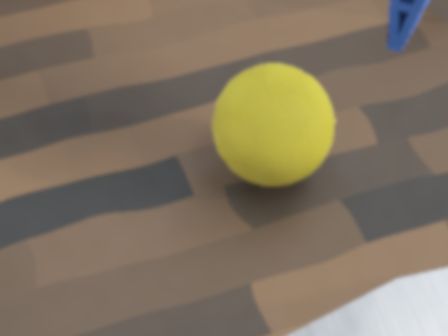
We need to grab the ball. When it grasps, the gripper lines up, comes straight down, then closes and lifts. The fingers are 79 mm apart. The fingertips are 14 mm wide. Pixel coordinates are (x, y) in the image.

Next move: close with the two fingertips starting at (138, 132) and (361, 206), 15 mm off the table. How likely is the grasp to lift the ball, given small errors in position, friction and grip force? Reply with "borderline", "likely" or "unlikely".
borderline
